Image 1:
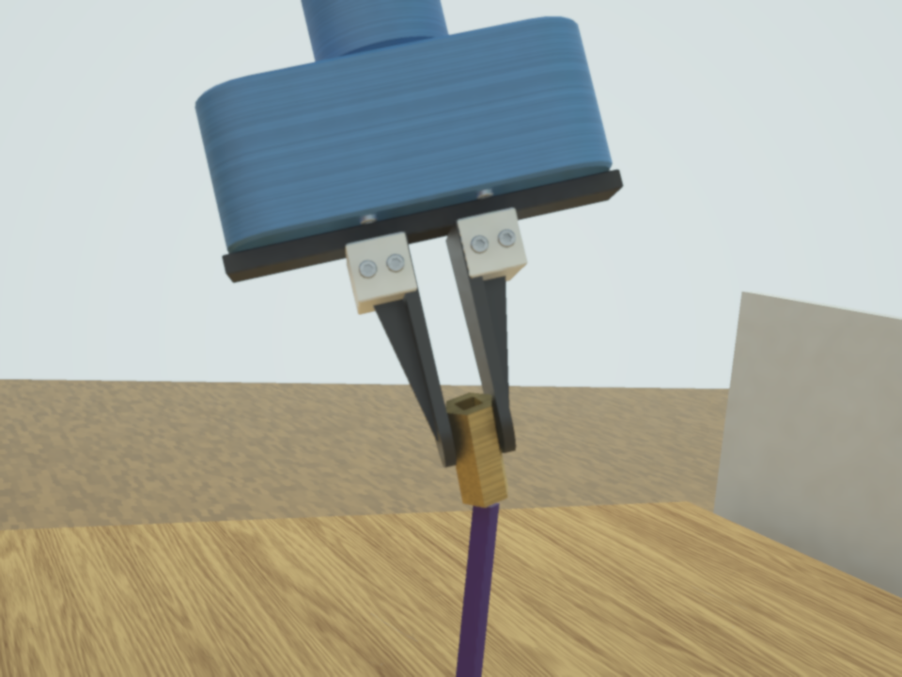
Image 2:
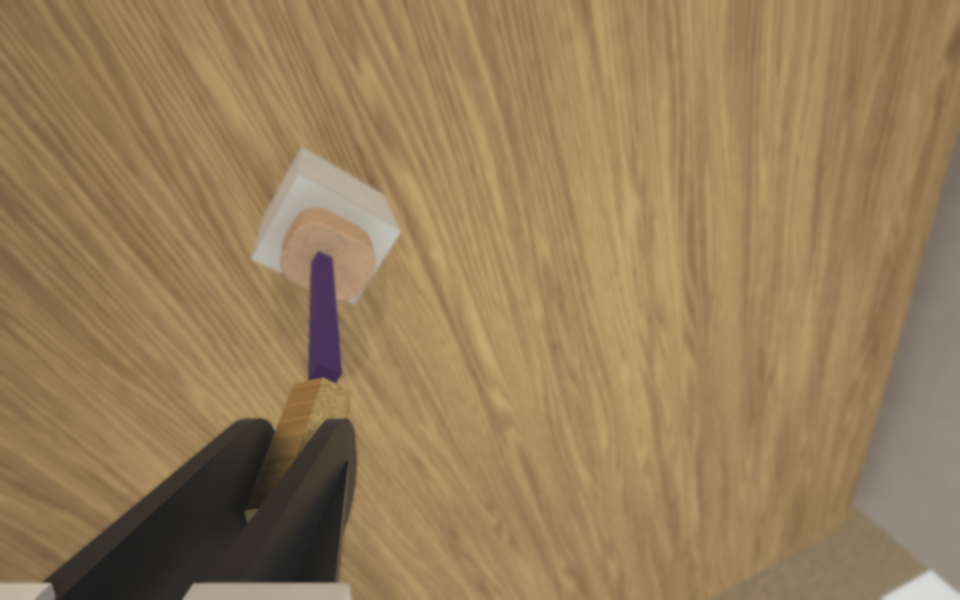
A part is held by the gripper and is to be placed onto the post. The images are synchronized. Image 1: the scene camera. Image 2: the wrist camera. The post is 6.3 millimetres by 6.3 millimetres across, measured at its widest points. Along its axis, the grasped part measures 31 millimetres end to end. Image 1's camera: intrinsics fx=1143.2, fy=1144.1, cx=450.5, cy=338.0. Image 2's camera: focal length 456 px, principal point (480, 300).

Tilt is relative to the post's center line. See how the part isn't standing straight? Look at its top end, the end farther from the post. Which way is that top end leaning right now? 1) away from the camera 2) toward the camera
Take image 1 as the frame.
2
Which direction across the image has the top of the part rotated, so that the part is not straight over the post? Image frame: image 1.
Left
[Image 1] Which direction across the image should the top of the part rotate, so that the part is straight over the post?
Right
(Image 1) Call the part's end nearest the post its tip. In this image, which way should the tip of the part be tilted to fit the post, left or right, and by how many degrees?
Left, 14 degrees
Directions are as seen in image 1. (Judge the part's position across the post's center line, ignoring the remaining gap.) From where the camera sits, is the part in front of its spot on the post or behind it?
in front
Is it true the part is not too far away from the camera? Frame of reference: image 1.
Yes
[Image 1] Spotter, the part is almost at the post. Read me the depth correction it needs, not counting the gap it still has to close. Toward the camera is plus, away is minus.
-3.0 mm
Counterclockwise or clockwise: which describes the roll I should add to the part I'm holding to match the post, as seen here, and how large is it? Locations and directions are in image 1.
Counterclockwise, 35°.
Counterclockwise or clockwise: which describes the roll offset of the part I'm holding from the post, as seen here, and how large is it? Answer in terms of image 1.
Clockwise, 35°.
